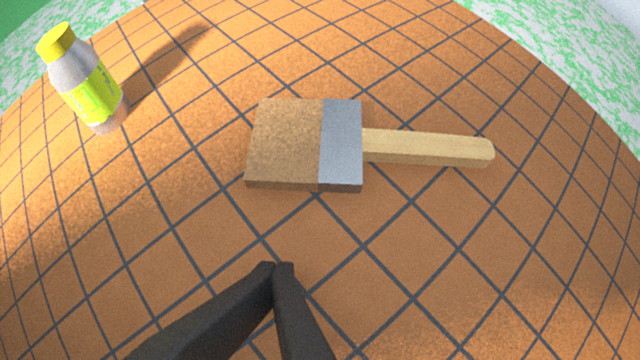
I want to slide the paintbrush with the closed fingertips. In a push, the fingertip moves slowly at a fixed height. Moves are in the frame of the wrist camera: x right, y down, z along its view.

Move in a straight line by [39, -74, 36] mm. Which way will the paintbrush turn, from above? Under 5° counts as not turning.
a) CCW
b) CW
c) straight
c

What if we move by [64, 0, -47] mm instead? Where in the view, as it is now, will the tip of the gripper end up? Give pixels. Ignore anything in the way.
[420, 313]
